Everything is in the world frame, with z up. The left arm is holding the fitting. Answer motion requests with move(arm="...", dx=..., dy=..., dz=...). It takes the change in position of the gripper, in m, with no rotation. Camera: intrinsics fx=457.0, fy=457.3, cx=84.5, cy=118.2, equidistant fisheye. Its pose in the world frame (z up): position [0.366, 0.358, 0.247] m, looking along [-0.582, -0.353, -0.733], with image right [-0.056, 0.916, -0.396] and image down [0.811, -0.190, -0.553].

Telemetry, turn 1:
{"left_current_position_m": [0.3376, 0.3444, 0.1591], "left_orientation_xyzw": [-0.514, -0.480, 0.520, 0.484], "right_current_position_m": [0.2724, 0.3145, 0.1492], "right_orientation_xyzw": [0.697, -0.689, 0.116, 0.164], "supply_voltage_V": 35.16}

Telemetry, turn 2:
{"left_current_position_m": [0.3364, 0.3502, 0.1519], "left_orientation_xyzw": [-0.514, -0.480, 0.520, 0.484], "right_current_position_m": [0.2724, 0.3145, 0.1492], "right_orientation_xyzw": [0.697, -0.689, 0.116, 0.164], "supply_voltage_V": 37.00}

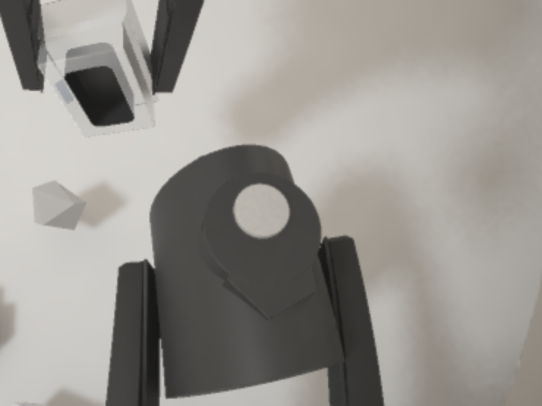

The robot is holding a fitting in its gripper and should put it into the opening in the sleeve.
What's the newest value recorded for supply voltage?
37.00 V

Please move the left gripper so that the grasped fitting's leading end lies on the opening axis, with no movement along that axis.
move(arm="left", dx=0.0001, dy=-0.0279, dz=0.0018)

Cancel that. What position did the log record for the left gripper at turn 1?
[0.3376, 0.3444, 0.1591]

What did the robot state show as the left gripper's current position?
[0.3364, 0.3502, 0.1519]
